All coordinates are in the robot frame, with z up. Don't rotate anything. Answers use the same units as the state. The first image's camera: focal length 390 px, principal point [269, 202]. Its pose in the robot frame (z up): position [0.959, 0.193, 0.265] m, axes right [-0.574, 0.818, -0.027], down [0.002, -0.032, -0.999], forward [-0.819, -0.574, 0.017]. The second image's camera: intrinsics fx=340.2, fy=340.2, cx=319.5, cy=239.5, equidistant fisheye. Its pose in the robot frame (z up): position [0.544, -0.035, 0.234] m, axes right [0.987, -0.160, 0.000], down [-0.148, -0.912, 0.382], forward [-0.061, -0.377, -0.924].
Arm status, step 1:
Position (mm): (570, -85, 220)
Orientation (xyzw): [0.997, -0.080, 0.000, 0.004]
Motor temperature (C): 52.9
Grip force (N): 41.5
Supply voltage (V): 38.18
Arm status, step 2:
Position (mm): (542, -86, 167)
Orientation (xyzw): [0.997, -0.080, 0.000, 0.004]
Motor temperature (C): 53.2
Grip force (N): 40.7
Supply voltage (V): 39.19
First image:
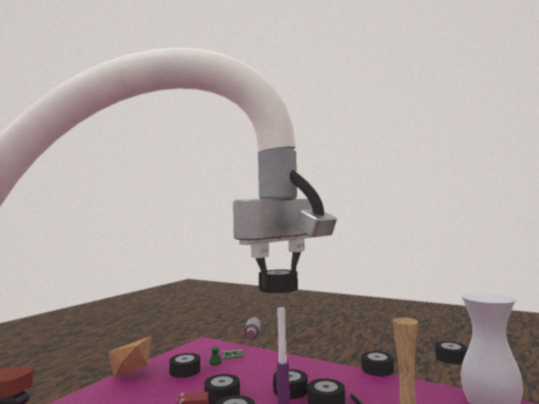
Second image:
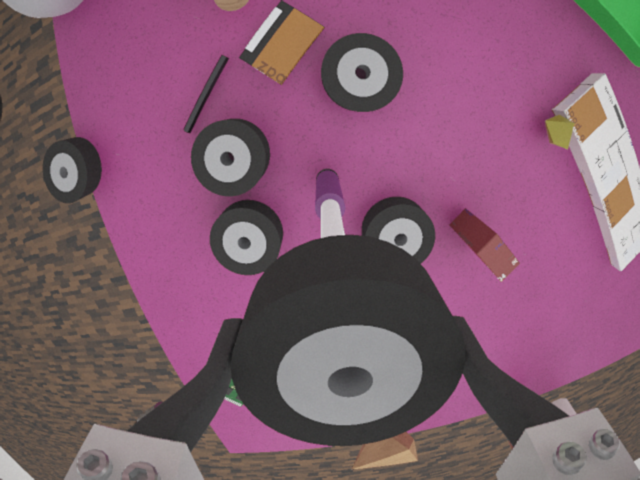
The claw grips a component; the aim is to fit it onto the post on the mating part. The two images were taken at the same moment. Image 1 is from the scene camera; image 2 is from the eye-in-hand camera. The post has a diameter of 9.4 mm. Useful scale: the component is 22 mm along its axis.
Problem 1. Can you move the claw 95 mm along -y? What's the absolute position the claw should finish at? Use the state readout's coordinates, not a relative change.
(542, -181, 167)
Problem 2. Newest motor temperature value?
53.2 C
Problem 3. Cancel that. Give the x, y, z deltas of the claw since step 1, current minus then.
(-28, -1, -53)
